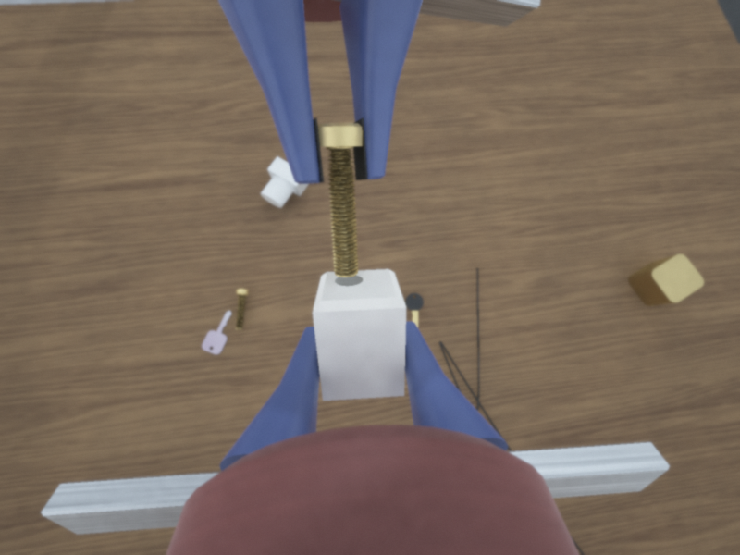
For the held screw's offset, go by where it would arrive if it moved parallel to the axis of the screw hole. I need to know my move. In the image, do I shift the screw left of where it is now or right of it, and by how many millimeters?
Right of it, 0.7 mm
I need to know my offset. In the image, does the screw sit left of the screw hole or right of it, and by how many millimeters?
Left of it, 0.7 mm
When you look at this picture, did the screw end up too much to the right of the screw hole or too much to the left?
left
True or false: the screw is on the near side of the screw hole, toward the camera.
False
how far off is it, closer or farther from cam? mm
farther, 2.1 mm
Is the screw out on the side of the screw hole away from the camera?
Yes
